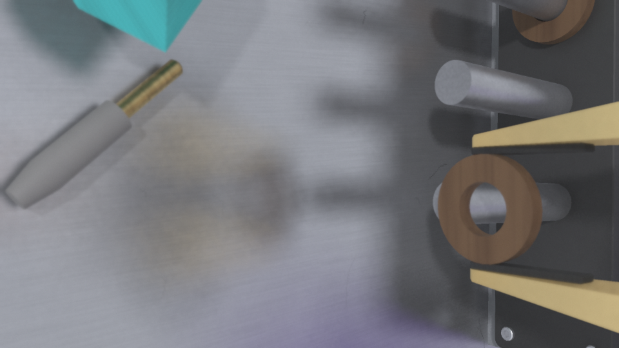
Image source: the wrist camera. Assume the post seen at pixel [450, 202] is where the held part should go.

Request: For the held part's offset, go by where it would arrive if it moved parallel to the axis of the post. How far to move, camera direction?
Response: 15 mm away from the camera.
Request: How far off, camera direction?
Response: 15 mm too close to the camera.
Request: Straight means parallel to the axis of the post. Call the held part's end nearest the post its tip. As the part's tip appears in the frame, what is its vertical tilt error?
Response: Tip tilted up
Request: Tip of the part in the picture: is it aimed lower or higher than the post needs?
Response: higher
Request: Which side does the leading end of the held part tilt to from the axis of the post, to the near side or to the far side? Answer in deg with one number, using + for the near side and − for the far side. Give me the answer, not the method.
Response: -1
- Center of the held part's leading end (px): (492, 208)
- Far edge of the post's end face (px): (432, 202)
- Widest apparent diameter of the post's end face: 45 px
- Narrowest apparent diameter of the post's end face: 36 px
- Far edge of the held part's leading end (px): (448, 208)
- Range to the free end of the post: 15.9 cm
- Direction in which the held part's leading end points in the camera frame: [0.77, -0.03, 0.64]
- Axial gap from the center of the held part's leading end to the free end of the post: 4 mm
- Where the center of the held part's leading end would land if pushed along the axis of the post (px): (502, 207)
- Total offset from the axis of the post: 15 mm
